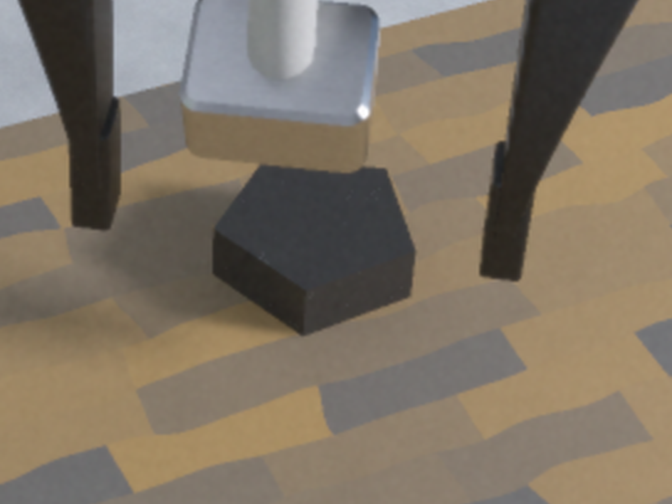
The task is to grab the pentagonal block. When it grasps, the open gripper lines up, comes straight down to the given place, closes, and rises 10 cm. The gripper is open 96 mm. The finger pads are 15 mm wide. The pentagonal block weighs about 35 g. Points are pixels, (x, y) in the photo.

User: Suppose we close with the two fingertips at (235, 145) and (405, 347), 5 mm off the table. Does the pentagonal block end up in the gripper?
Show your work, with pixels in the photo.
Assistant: Way in: clear.
The fingers overlap it by 13 mm from their tips.
Width at the pads: 53 mm
Once gripped, the pads press on it head-on.
Weight: about 35 g
Center of mass: (315, 240), 4 mm horizontally from the middle of where it's gripped
The pads can hold that.
Answer: Yes.
